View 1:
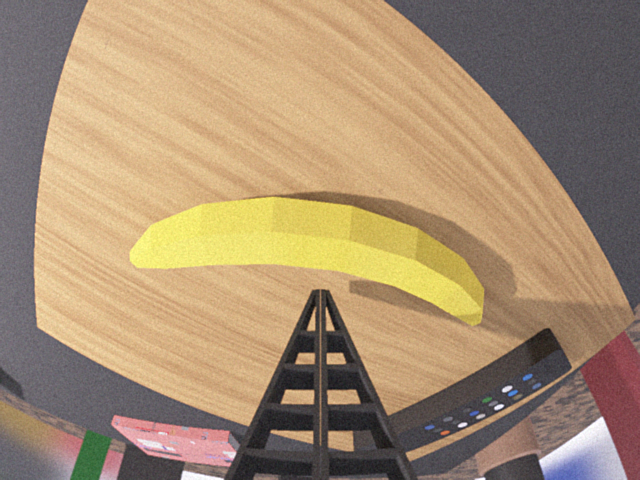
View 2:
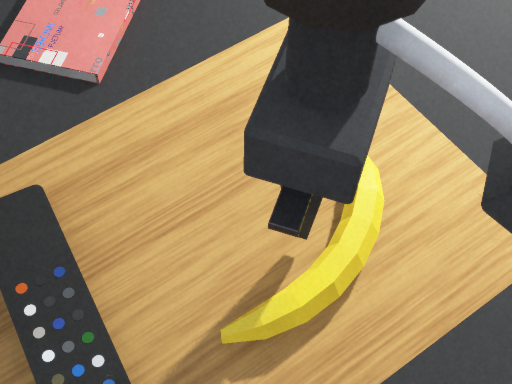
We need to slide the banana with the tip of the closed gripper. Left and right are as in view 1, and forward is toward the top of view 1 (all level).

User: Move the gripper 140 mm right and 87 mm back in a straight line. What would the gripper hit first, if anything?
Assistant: The remote
